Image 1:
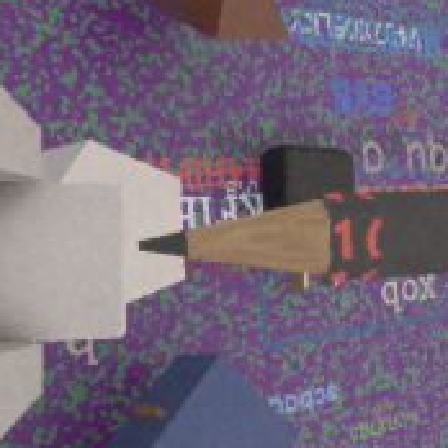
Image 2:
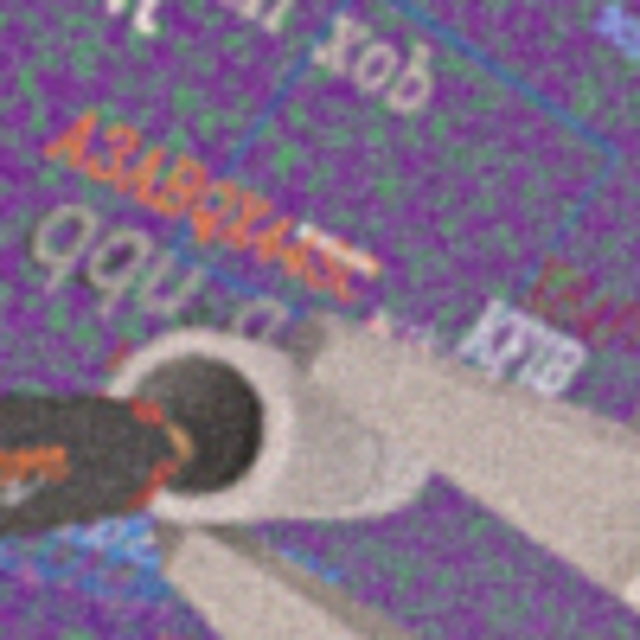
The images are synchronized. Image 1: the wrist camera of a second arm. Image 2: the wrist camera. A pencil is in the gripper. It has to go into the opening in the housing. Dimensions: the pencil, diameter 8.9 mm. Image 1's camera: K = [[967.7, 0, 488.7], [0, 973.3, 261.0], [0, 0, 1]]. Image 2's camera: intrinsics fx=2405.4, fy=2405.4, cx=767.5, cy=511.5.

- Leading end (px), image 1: (138, 246)
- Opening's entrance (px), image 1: (124, 261)
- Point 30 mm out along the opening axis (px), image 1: (425, 260)
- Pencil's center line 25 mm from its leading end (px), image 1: (393, 234)
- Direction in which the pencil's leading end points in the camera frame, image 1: [-0.93, 0.06, -0.36]
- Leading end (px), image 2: (187, 446)
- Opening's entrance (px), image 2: (194, 425)
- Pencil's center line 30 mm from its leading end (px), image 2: (56, 459)
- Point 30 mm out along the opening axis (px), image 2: (75, 410)
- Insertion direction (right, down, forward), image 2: [0.01, 0.00, 1.00]
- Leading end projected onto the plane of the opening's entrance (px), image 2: (191, 446)
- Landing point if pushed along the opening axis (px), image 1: (124, 246)
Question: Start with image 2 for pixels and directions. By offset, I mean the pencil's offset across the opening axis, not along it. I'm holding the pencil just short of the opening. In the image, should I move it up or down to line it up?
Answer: up
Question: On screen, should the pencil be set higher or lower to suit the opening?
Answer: higher
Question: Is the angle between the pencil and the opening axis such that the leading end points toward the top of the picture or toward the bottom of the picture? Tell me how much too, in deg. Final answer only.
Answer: Up, 3°
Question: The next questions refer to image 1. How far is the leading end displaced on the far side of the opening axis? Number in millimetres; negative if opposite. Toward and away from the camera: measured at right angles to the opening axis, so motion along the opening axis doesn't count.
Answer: -0.7
